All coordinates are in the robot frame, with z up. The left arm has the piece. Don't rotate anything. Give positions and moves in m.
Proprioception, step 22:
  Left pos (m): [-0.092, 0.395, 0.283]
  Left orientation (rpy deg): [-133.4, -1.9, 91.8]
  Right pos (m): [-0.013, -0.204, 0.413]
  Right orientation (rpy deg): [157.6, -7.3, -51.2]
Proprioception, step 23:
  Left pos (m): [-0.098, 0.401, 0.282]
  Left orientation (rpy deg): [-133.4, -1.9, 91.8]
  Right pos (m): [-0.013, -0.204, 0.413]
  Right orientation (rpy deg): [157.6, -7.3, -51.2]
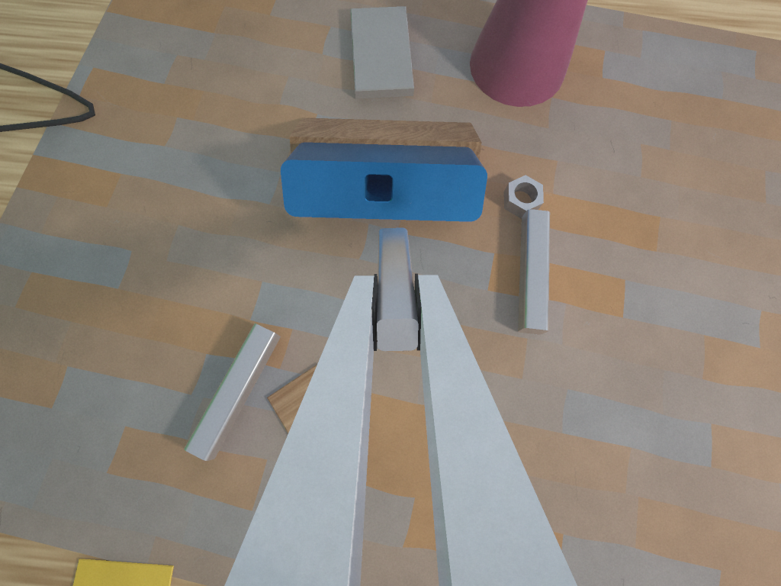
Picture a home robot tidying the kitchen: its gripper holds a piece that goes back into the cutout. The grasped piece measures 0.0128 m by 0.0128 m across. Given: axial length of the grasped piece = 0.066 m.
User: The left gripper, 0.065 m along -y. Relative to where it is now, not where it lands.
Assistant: [0.000, -0.065, 0.000]
